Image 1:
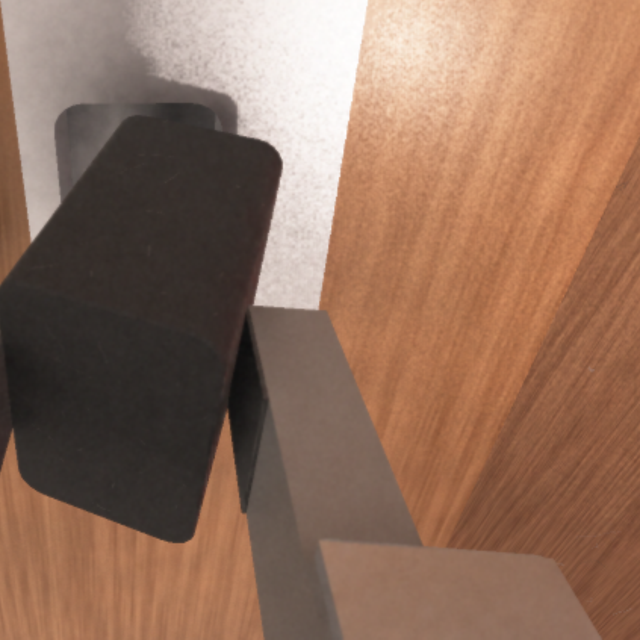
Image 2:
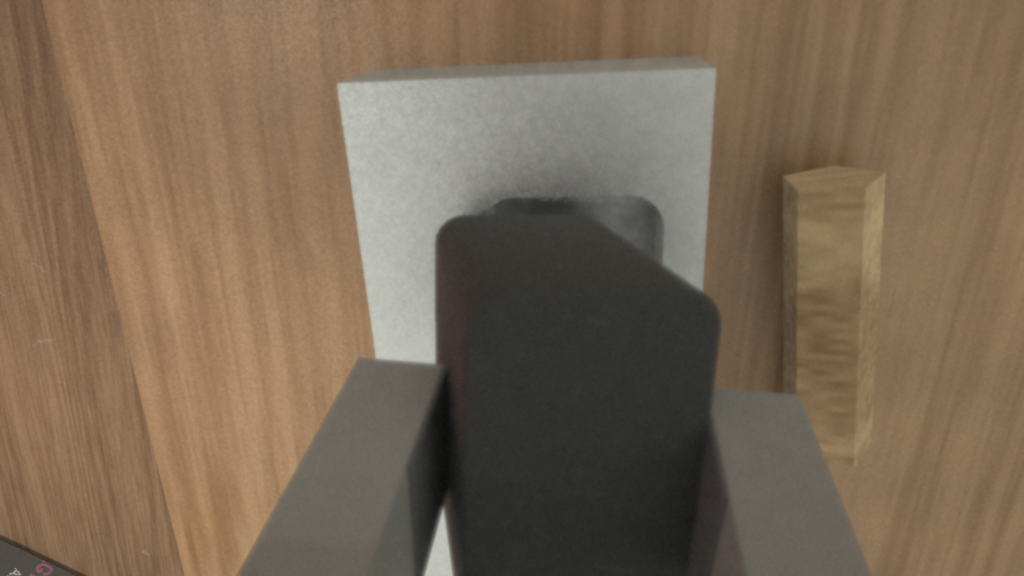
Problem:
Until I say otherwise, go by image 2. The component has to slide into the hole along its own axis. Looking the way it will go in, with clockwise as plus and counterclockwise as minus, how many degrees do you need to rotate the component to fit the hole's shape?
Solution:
-4.6°
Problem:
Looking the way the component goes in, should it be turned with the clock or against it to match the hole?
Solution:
Against it
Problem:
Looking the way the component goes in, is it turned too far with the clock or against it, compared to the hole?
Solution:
With it
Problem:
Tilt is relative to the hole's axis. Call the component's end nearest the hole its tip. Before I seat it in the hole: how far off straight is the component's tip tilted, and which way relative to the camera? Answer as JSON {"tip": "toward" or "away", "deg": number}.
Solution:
{"tip": "away", "deg": 8.0}
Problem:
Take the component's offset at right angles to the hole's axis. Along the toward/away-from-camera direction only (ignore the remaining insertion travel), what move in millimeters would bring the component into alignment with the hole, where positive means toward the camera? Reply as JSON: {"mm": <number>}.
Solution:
{"mm": 2.4}
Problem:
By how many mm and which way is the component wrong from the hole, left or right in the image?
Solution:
10.1 mm left
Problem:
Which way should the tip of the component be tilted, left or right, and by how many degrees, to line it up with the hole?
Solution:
Right, 15.8 degrees
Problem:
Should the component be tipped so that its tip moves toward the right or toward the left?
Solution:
Its tip should move toward the right.
